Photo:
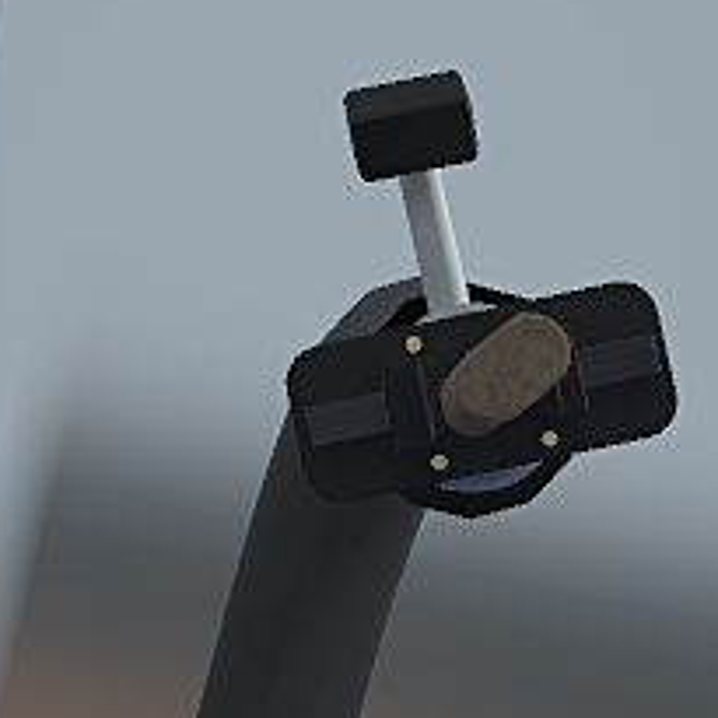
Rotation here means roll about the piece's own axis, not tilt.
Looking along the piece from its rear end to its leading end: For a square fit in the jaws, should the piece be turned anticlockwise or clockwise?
anticlockwise
